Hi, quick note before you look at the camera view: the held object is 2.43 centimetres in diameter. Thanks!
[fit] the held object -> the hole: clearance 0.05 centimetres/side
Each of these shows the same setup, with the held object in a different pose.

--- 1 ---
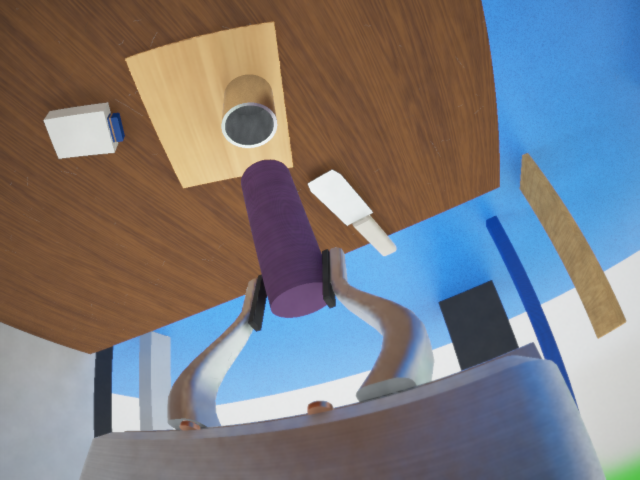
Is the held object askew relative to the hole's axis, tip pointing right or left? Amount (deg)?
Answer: left, 7°
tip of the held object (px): (265, 179)
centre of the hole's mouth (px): (249, 126)

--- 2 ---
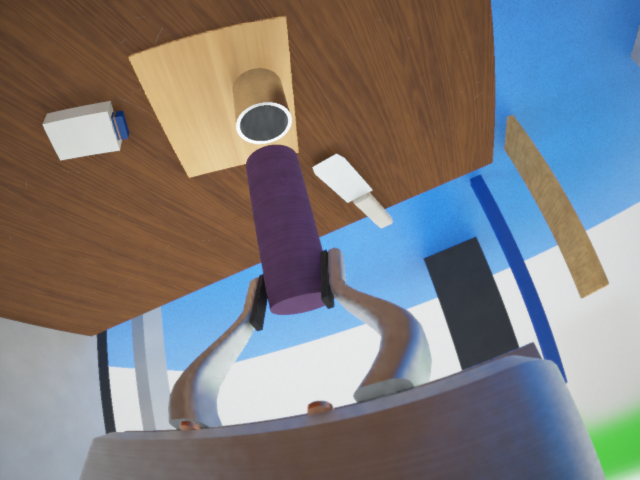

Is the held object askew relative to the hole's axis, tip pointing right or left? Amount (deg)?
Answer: 0°
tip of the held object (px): (271, 162)
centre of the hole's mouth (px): (264, 124)

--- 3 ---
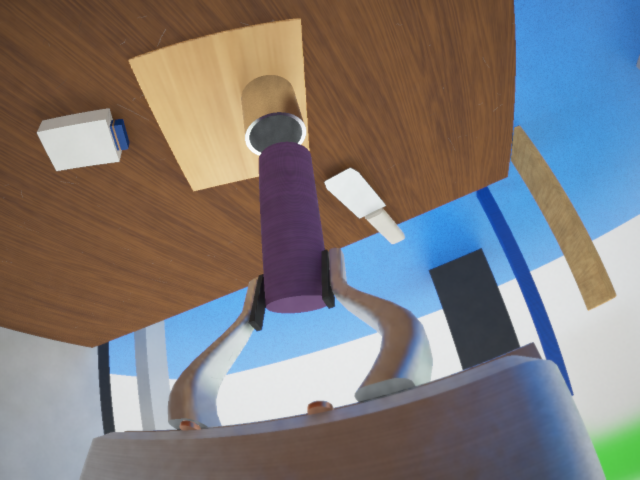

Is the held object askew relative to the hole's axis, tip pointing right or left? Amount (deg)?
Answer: right, 6°
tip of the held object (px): (284, 159)
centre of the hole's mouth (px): (275, 136)

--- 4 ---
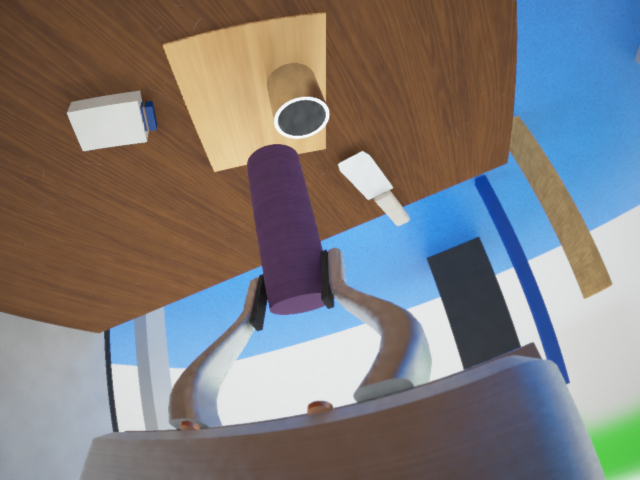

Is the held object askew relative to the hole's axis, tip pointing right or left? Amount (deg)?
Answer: 0°
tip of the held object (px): (273, 162)
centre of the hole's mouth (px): (302, 118)

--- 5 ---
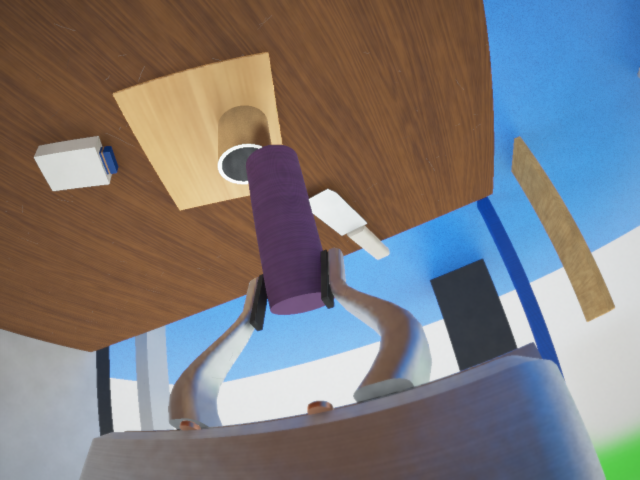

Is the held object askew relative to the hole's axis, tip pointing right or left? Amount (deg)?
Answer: left, 2°
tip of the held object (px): (271, 162)
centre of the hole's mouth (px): (246, 165)

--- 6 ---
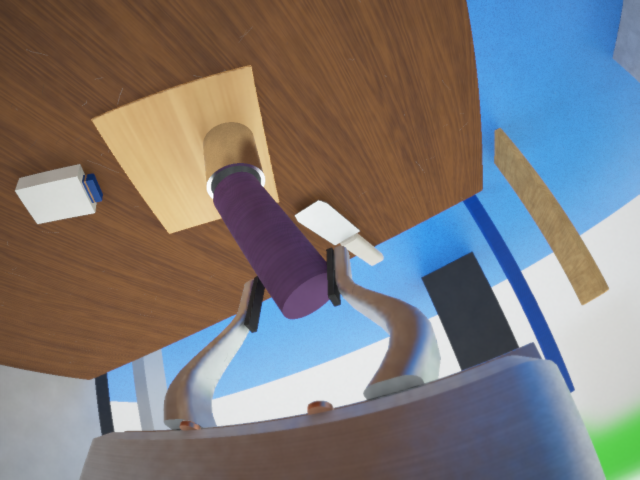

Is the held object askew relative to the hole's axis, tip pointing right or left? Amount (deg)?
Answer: left, 16°
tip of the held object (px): (236, 193)
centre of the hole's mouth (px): (236, 184)

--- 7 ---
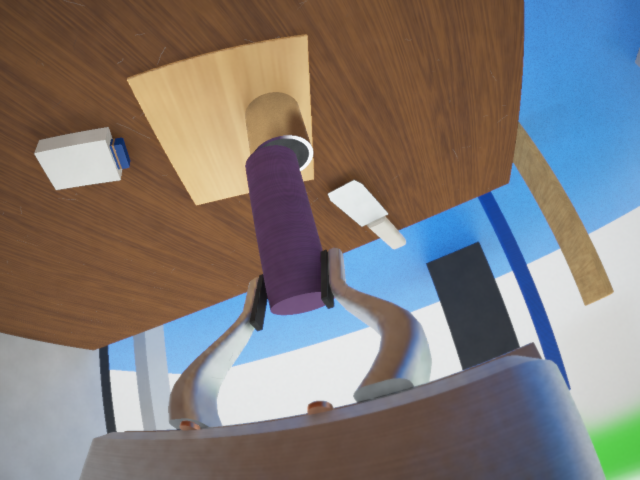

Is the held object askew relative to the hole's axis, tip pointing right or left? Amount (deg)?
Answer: left, 1°
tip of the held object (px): (271, 163)
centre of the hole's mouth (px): (282, 158)
